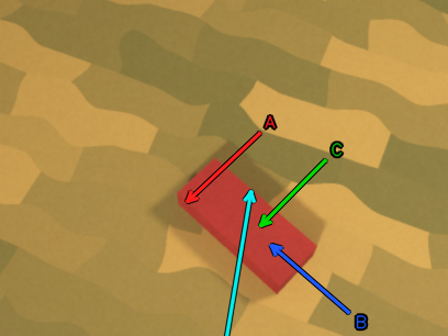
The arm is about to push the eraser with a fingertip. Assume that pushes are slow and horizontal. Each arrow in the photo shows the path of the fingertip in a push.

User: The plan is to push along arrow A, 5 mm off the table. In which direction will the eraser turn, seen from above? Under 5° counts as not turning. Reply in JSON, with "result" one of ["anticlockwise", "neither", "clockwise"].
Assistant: {"result": "anticlockwise"}
